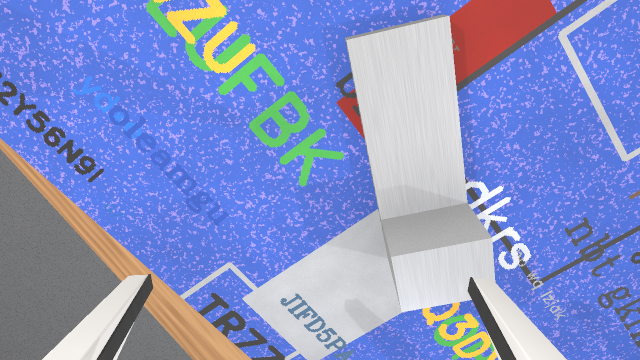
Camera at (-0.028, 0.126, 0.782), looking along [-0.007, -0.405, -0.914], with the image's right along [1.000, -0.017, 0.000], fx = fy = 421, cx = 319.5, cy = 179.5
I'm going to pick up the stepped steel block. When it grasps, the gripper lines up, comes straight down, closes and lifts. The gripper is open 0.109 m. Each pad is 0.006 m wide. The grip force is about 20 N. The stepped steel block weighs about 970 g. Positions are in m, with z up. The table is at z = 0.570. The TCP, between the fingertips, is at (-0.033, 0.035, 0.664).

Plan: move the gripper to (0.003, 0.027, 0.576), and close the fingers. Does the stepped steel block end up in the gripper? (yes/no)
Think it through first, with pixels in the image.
Open fingertips: (280, 190) and (481, 192)
Their height above the table: 0.006 m
Way in: clear.
The fingers overlap it by 0.006 m from their tips.
Width at the pads: 0.047 m
Once gripped, the pads press on it about 10° from head-on.
Weight: about 970 g
Center of mass: (423, 199), 0.002 m horizontally from the middle of where it's gripped
The pads can hold that.
Answer: yes
